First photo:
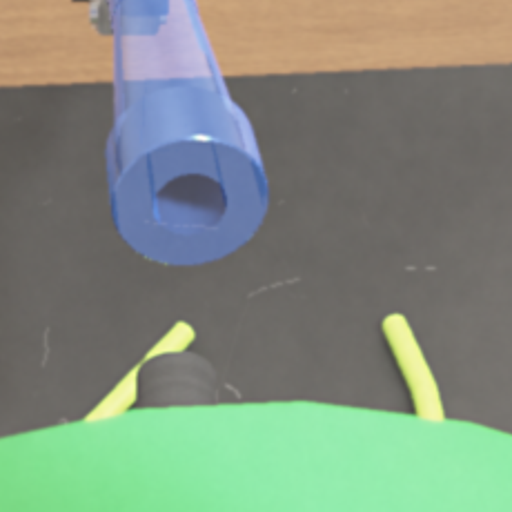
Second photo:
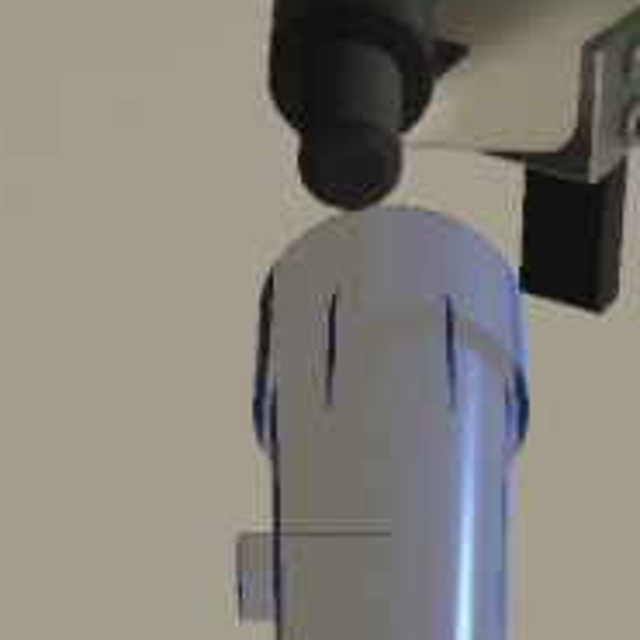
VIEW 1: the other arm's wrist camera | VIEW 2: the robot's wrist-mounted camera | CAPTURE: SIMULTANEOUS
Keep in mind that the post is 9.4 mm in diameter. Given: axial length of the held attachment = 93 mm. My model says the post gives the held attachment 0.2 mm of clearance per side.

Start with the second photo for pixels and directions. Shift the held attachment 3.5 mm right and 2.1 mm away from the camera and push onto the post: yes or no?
No. That move goes the wrong way. Swing the held attachment's back end 5° toward the camera, pivoting on its leading end. Move the held attachment 3.5 mm left and 2.1 mm away from the camera. Then slide it straight on.
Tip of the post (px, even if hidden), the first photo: (175, 371)
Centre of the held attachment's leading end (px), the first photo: (190, 204)
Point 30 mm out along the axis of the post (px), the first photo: (172, 217)
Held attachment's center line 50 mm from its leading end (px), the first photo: (156, 30)
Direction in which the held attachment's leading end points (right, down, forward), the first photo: [0.07, 0.63, -0.78]
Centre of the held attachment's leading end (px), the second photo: (390, 314)
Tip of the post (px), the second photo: (350, 171)
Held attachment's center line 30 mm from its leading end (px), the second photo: (390, 563)
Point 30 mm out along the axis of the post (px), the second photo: (347, 348)
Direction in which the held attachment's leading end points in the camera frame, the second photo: [0.00, -0.65, 0.76]
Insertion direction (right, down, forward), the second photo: [-0.01, -0.59, 0.81]
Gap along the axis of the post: 28.3 mm
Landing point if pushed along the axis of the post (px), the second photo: (389, 150)
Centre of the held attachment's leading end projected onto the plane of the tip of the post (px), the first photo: (196, 350)
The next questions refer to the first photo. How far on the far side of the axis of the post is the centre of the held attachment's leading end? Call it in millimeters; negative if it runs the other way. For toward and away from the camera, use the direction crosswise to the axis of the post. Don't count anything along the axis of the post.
-3.2
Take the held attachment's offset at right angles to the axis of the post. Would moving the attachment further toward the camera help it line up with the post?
No
